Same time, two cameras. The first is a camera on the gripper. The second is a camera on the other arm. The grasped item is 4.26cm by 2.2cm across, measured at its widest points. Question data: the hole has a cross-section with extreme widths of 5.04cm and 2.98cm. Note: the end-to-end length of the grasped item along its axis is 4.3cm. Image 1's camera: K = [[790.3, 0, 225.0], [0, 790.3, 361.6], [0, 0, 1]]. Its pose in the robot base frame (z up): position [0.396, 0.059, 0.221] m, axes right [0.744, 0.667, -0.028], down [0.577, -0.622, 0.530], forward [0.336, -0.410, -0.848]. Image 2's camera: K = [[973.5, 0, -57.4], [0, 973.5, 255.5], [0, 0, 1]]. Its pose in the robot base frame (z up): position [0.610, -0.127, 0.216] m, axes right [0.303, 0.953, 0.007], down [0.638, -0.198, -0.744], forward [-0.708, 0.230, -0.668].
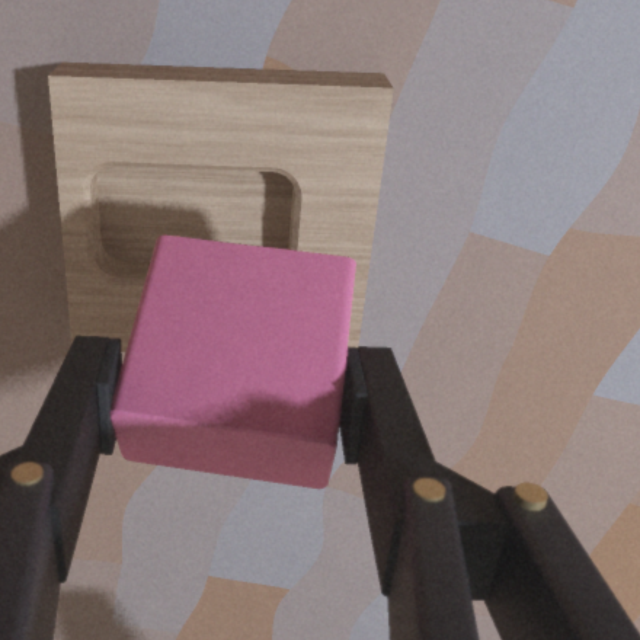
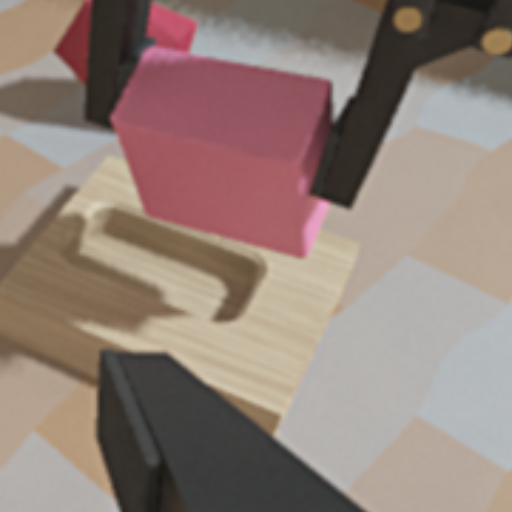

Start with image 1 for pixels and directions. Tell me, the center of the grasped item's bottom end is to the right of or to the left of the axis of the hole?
right

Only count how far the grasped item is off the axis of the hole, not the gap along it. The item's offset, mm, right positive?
15.6 mm

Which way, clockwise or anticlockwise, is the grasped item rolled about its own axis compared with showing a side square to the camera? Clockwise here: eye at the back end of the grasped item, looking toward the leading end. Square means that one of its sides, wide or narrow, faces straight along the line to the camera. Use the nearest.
anticlockwise

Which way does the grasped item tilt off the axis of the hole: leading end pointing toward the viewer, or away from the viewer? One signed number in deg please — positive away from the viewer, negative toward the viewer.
-27

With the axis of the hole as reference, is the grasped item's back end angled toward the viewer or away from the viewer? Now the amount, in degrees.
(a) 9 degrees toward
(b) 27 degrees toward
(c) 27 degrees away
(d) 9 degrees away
c

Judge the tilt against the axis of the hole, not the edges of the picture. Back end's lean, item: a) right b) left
b

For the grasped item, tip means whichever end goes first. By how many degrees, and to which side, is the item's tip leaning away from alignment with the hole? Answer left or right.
6 degrees, right
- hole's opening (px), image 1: (192, 229)
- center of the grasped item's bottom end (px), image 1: (254, 276)
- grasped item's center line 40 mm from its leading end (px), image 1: (224, 437)
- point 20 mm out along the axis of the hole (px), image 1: (186, 262)
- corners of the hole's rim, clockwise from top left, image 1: (87, 167), (297, 174), (288, 286), (94, 279)
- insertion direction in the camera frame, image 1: [0.03, -0.53, 0.85]
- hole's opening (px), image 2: (162, 257)
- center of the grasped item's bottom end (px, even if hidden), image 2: (236, 201)
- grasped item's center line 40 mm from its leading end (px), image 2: (219, 110)
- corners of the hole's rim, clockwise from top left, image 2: (102, 198), (268, 259), (231, 325), (56, 254)
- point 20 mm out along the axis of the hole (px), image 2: (173, 200)
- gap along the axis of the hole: 26.3 mm
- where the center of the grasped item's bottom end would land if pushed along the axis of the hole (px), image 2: (216, 277)
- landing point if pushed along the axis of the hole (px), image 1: (254, 230)
